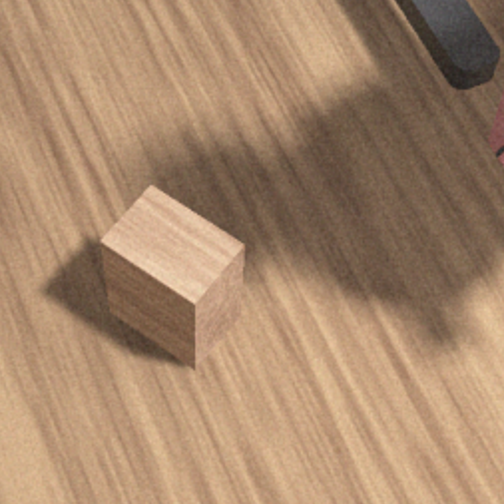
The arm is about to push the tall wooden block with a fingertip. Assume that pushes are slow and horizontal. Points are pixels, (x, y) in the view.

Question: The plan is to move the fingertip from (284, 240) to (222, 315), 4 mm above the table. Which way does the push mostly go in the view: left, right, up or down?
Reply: down

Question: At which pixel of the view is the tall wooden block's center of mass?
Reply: (173, 280)

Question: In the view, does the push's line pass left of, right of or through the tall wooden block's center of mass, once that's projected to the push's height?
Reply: Right of it

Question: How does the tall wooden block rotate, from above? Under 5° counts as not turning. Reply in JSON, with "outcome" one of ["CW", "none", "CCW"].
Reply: {"outcome": "CW"}
